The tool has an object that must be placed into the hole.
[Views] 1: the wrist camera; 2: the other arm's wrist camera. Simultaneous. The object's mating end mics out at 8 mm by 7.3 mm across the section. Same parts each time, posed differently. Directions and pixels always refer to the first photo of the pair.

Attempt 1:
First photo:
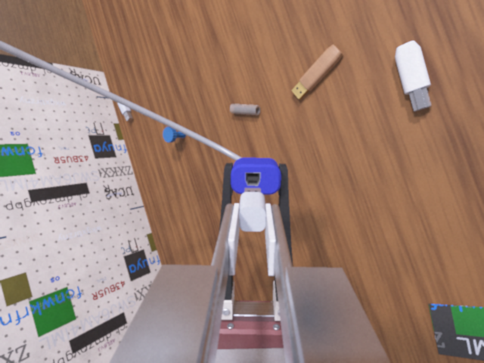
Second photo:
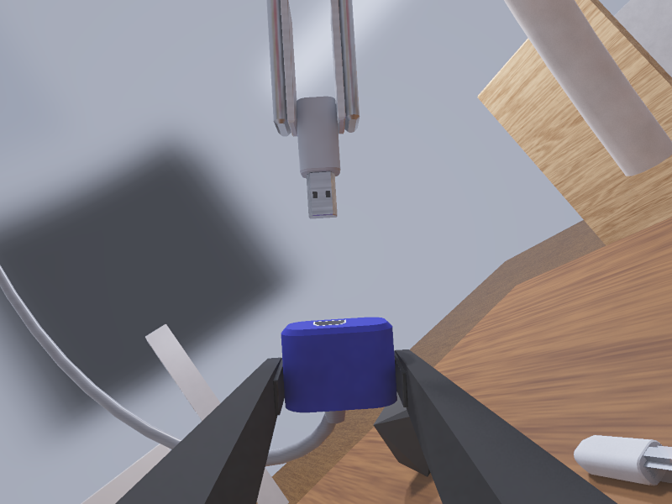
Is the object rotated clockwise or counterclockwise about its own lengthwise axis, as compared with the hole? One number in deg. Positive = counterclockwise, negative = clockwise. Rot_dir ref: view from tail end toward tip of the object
0
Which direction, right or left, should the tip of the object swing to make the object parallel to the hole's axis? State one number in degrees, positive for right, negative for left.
0
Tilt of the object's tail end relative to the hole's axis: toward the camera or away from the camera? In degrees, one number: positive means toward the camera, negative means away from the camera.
0
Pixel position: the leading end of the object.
x=252, y=194

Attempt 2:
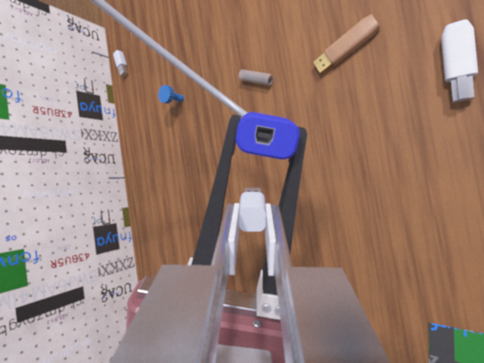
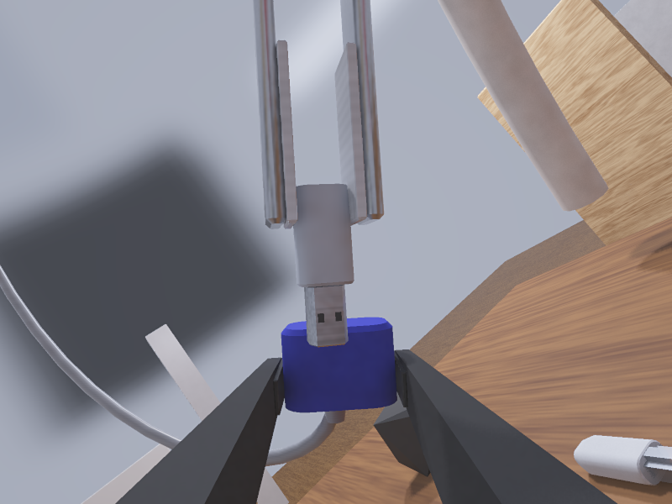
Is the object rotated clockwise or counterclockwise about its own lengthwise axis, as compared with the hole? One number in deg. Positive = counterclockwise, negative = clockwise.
10
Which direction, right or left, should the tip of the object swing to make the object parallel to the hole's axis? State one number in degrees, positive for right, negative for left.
0
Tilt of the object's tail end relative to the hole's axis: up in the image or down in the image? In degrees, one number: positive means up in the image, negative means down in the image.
0
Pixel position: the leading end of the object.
x=252, y=194
